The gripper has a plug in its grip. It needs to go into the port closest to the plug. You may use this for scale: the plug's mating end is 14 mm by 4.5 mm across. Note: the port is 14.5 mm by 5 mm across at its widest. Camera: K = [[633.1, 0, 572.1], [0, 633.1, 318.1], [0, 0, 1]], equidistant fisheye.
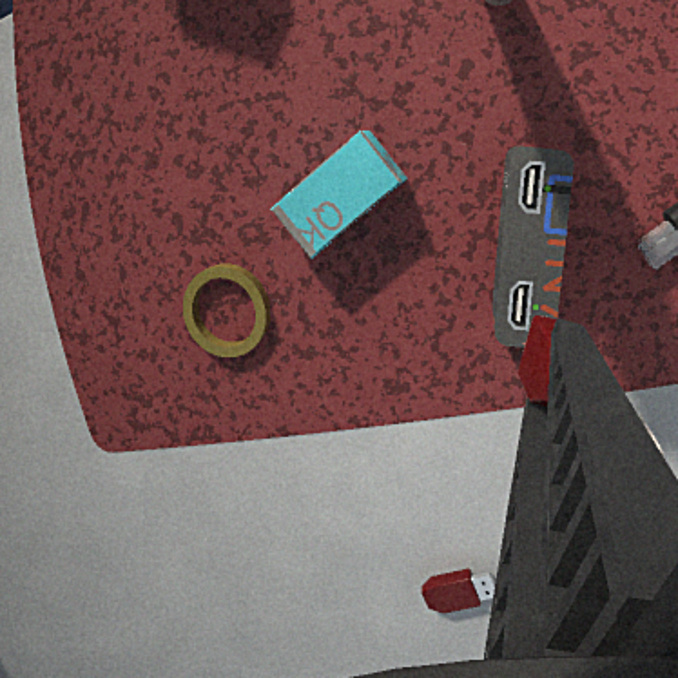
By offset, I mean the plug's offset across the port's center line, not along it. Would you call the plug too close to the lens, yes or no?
No
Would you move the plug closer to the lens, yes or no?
Yes
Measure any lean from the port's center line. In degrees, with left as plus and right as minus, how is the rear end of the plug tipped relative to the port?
-5°
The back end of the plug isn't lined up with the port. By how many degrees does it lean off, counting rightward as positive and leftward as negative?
+5°
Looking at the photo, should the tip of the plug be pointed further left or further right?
It should be pointed further right.
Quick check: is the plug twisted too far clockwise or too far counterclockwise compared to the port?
clockwise
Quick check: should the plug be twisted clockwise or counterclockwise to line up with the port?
counterclockwise
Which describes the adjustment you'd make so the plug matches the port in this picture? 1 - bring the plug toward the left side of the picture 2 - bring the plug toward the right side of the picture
1
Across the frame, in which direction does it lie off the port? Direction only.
right
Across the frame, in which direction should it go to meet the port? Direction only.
left
